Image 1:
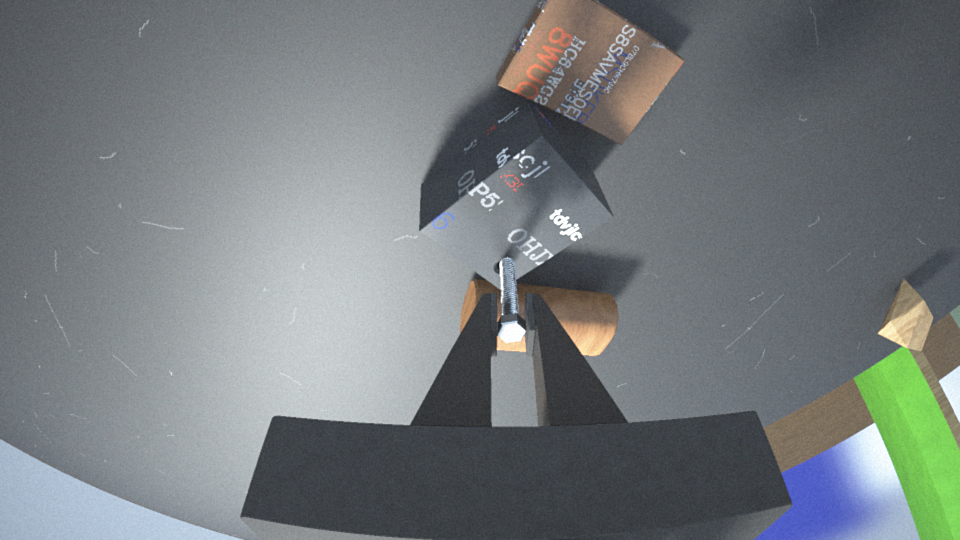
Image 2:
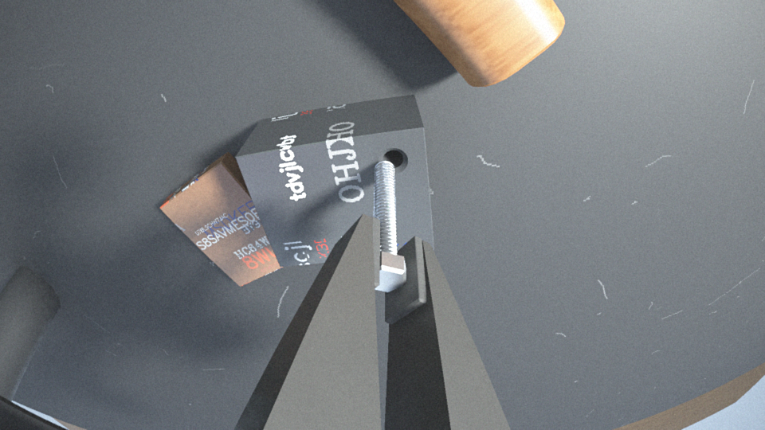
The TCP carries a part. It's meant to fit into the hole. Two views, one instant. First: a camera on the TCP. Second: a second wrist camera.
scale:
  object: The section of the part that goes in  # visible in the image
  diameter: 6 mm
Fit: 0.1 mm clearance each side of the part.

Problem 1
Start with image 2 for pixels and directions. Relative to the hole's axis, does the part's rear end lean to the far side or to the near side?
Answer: Far side
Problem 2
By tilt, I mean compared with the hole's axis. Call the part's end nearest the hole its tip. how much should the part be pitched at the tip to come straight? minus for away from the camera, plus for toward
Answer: -10°
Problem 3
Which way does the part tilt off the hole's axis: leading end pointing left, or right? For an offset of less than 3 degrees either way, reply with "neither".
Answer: neither
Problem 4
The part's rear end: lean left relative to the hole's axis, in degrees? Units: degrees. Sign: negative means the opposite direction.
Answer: 1
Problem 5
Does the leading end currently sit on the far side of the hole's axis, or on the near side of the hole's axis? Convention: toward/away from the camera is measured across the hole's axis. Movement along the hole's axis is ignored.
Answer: Far side
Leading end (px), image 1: (507, 262)
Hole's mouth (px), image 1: (504, 267)
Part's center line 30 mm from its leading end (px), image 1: (510, 313)
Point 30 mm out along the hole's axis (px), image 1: (513, 325)
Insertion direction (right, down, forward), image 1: [-0.07, -0.71, 0.70]
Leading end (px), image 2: (384, 168)
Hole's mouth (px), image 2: (393, 161)
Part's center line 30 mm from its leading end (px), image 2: (384, 247)
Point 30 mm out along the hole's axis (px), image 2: (398, 223)
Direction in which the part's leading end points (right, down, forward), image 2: [0.00, -0.73, 0.69]
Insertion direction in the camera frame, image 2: [-0.01, -0.60, 0.80]
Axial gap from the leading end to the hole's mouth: 1 mm
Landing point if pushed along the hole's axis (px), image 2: (384, 167)
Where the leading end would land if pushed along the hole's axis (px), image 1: (507, 261)
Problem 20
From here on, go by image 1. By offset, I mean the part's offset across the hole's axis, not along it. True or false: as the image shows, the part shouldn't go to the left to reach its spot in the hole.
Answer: False
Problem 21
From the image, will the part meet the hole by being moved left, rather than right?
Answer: Yes
